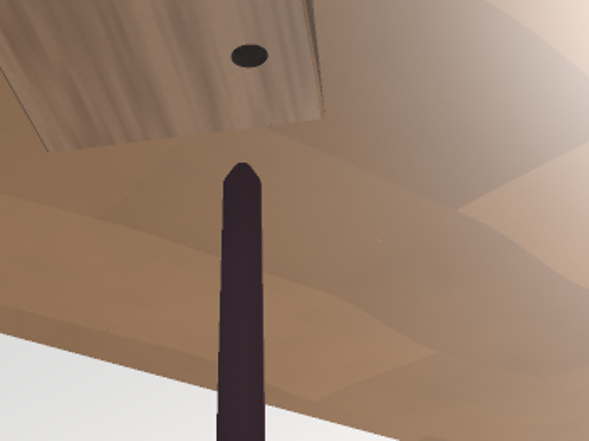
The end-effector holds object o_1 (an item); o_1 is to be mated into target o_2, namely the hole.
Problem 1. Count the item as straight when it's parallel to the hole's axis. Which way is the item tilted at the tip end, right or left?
Right
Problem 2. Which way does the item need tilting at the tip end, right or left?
Left
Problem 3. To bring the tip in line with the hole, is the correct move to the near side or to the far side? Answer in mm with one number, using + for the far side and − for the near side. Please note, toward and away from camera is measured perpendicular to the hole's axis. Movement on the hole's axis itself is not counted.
-0.6
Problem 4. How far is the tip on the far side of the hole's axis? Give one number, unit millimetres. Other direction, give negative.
0.6
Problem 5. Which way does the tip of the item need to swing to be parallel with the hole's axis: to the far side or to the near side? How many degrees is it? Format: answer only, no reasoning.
Near side, 16°
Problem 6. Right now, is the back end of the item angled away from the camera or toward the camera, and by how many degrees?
Toward the camera, 16 degrees
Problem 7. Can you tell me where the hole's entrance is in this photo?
[249, 56]
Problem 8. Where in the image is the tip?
[242, 169]
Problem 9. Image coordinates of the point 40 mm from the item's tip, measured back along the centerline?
[241, 404]
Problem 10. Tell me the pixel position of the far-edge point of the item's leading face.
[242, 175]
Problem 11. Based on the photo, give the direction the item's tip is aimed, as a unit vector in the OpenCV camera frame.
[0.04, -0.63, 0.78]
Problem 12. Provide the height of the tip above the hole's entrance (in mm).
20.2 mm
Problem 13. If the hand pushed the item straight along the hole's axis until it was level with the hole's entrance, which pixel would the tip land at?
[237, 59]
